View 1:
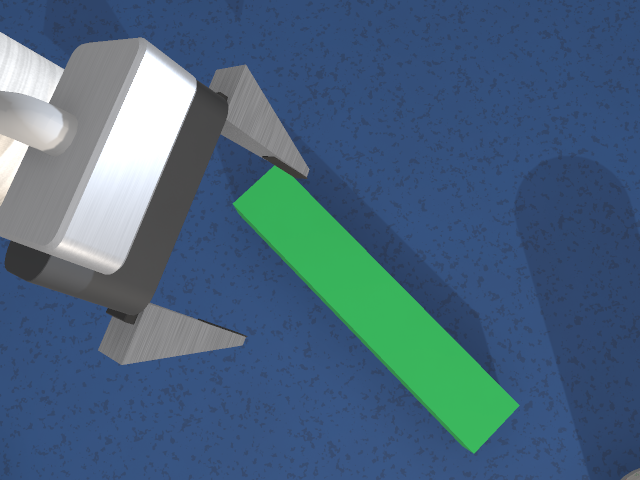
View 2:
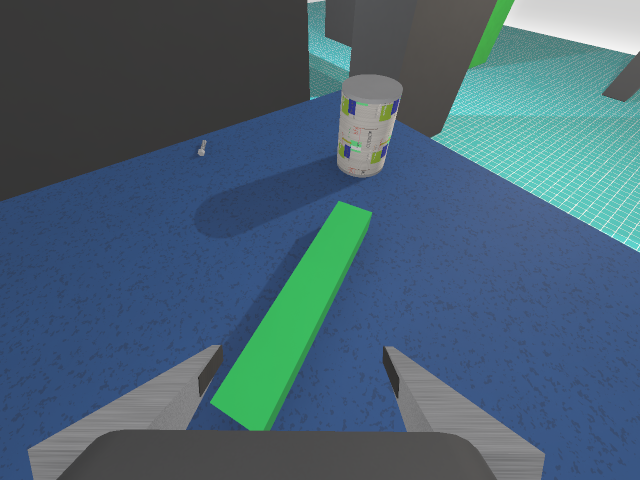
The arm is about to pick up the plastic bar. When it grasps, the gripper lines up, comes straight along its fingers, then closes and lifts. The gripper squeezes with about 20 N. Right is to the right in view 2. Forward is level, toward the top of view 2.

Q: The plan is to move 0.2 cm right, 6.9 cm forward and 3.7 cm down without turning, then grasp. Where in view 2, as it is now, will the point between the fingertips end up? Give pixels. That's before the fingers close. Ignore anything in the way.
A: (310, 280)

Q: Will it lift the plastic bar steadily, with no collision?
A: No.
